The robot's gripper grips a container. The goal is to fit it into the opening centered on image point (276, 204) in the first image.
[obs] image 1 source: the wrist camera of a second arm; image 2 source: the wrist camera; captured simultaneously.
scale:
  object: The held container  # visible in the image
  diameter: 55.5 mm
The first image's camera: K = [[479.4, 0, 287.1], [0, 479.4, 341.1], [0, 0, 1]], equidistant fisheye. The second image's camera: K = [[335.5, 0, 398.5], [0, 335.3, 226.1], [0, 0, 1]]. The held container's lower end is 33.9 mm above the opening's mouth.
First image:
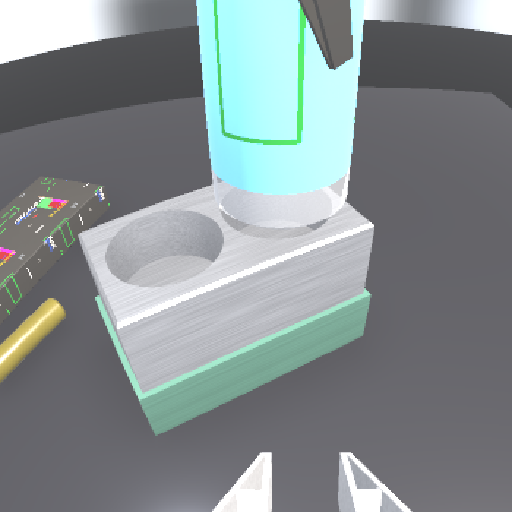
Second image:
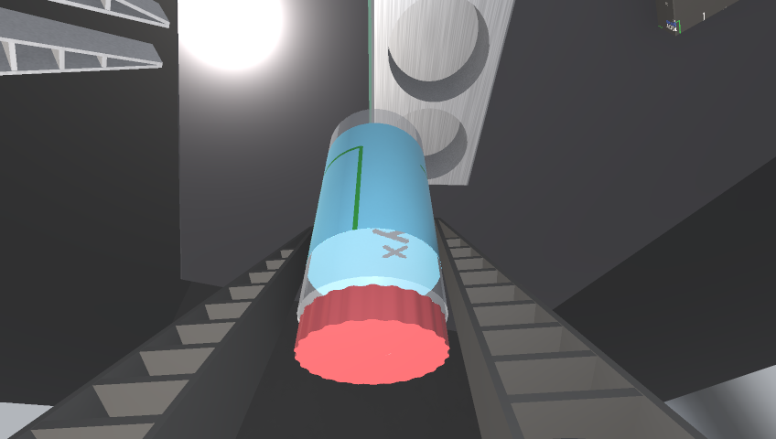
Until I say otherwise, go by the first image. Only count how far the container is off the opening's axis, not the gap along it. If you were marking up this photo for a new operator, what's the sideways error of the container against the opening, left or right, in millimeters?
Right, 2 mm
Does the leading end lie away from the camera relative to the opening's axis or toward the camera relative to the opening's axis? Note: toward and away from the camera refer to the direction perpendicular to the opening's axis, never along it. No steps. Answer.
toward
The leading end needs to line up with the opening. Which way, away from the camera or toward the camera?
away
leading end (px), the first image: (280, 192)
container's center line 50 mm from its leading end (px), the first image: (280, 80)
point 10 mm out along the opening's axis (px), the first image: (276, 188)
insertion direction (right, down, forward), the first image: [-0.01, 0.63, 0.78]
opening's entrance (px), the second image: (426, 147)
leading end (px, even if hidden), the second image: (376, 150)
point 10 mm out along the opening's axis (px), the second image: (427, 155)
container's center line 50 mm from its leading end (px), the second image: (375, 206)
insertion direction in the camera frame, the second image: [-0.04, -0.72, 0.69]
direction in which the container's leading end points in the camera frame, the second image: [-0.04, -0.72, 0.69]
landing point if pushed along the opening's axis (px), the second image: (377, 122)
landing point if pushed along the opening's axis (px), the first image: (280, 252)
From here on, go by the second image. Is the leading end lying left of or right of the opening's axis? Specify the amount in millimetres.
left, 33 mm
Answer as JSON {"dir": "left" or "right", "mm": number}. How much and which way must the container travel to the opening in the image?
{"dir": "right", "mm": 33}
